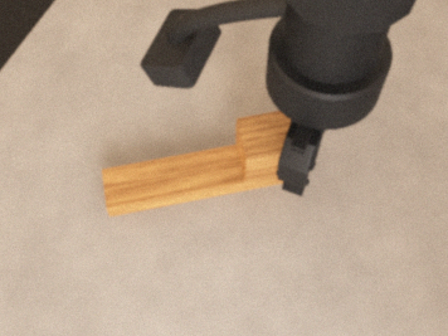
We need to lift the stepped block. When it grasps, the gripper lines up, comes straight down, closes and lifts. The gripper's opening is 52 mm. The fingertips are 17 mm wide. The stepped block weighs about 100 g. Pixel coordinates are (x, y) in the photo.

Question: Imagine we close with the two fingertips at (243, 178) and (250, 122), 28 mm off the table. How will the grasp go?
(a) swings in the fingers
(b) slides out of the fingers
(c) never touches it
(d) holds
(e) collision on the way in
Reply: d
